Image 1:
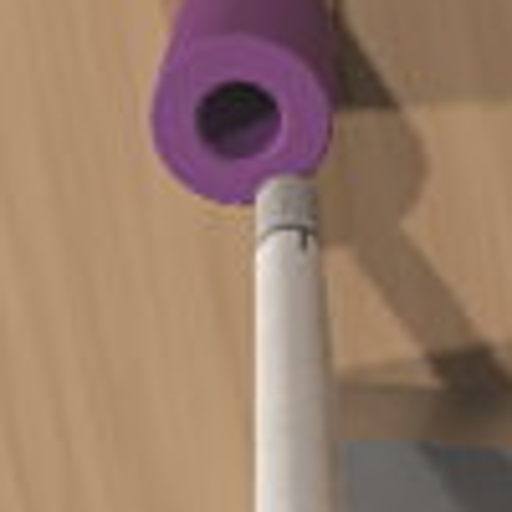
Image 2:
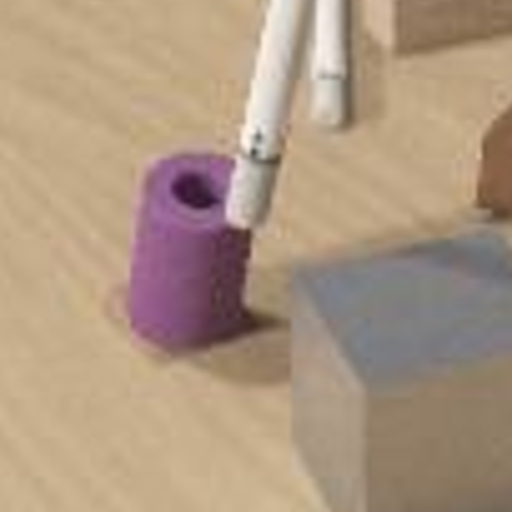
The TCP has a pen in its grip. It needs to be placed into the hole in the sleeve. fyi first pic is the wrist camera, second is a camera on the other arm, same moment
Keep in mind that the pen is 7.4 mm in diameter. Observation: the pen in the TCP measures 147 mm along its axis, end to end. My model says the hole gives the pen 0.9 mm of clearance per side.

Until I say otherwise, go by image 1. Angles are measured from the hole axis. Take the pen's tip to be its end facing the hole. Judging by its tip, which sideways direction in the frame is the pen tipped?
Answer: Left
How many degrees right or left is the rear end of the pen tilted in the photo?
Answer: 3° right.
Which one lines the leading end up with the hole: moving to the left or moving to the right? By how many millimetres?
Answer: 6 mm left
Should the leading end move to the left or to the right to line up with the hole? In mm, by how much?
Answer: 6 mm left
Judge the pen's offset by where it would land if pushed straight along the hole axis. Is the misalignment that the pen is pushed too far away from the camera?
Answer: Yes
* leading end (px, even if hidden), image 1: [287, 202]
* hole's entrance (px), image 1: [240, 122]
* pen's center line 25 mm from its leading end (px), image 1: [291, 294]
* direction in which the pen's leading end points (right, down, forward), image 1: [-0.05, -0.35, 0.93]
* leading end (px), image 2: [246, 219]
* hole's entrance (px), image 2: [201, 188]
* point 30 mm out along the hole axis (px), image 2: [221, 52]
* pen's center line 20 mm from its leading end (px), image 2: [266, 127]
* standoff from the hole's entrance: 0 mm
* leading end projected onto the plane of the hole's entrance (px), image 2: [245, 220]
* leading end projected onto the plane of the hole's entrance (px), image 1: [287, 201]
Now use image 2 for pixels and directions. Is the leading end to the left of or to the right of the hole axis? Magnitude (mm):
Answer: 8 mm right
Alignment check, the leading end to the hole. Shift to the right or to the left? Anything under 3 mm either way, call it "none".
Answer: left
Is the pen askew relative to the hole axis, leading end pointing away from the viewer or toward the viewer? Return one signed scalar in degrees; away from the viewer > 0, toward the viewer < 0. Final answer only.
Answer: -2
